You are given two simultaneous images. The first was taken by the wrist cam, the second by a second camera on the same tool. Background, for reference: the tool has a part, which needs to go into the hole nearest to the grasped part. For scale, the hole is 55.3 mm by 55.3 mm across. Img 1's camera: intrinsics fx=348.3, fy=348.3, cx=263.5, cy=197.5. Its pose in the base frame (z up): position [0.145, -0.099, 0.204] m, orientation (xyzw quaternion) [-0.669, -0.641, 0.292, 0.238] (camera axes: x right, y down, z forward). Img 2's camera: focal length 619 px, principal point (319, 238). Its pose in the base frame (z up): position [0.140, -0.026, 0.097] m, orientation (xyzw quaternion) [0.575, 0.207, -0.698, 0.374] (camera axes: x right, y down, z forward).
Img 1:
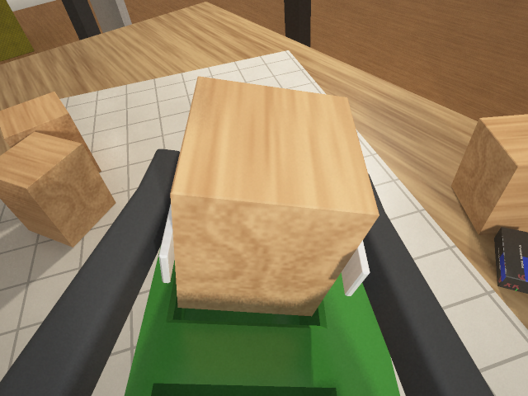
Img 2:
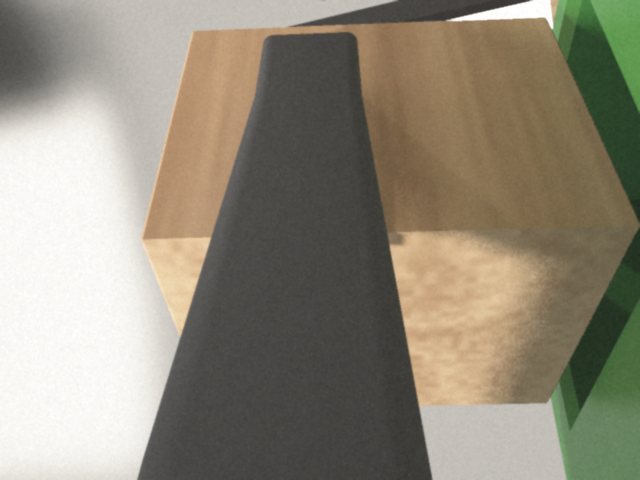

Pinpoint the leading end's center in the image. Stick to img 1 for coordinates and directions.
(248, 254)
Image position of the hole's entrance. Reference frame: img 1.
(249, 257)
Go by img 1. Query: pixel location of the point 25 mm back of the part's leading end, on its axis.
(256, 218)
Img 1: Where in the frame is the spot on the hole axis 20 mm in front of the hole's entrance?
(254, 228)
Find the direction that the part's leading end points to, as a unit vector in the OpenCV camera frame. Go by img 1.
[-0.16, 0.64, 0.75]
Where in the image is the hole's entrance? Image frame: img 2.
(572, 205)
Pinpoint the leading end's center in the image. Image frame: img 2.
(548, 214)
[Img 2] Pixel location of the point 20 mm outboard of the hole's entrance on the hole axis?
(459, 207)
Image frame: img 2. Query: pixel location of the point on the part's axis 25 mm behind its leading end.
(409, 218)
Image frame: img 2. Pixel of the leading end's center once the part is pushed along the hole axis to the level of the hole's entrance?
(572, 214)
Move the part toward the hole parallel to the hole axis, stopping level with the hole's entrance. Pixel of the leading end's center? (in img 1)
(247, 260)
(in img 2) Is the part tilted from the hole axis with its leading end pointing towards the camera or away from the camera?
Away
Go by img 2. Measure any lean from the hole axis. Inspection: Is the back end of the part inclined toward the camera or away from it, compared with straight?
The back end is inclined 4° toward the camera.
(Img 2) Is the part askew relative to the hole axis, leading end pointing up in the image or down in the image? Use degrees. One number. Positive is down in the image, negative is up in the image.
-1
